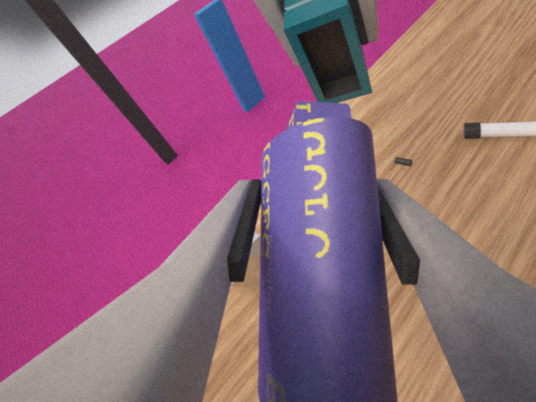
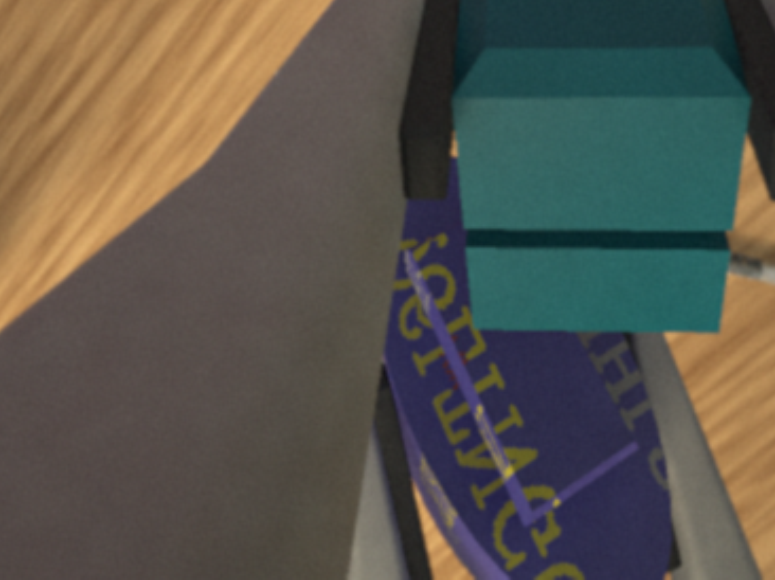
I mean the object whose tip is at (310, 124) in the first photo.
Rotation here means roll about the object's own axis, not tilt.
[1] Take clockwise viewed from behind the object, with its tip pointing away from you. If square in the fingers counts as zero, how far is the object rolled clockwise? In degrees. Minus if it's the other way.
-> +10.4

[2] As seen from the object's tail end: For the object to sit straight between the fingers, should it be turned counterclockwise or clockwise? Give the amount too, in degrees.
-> 10.4 deg counterclockwise

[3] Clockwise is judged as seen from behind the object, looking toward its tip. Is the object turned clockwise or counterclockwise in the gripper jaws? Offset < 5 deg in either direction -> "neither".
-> Clockwise

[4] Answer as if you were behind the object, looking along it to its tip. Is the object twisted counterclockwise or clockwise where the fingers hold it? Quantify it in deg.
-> 10.4 deg clockwise

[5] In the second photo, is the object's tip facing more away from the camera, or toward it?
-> Toward
